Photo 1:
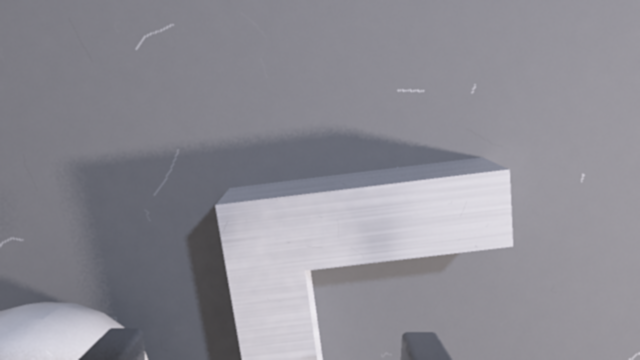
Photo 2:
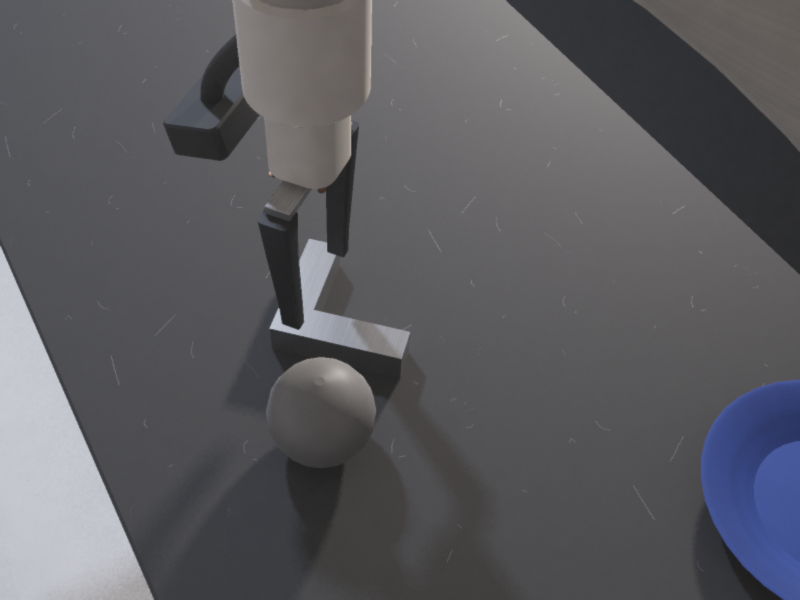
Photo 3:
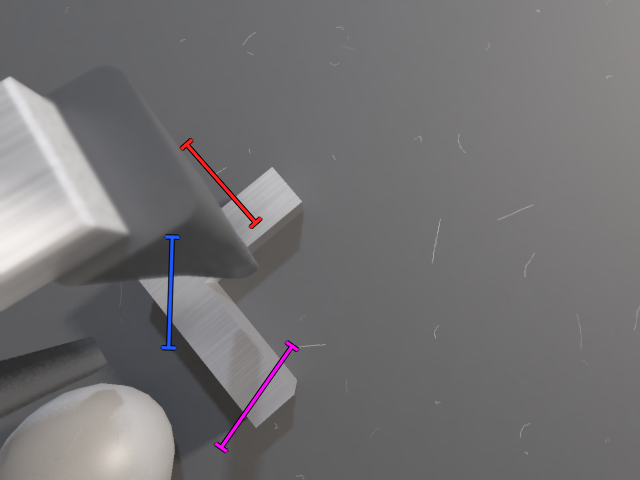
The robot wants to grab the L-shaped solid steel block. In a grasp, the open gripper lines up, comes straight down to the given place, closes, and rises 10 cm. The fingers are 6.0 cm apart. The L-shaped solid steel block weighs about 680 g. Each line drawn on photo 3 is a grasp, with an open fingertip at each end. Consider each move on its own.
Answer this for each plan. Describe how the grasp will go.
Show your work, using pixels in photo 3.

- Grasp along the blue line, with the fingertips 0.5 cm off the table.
Open fingertips: [172, 237] and [168, 347]
Way in: clear.
The fingers overlap it by 1.8 cm from their tips.
They meet a corner or a slope.
That's too steep for friction to hold.
Answer: It slips out as the fingers close.

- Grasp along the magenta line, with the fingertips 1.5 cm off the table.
Open fingertips: [221, 447] and [292, 346]
Way in: clear.
The fingers overlap it by 0.8 cm from their tips.
Width at the pads: 2.8 cm
Once gripped, the pads press on it about 15° from head-on.
Weight: about 680 g
Center of mass: [230, 288], 5.3 cm horizontally from the middle of where it's gripped
That's more twist than the pads can resist.
Answer: It swings in the fingers, since they grip too far from its center of mass.
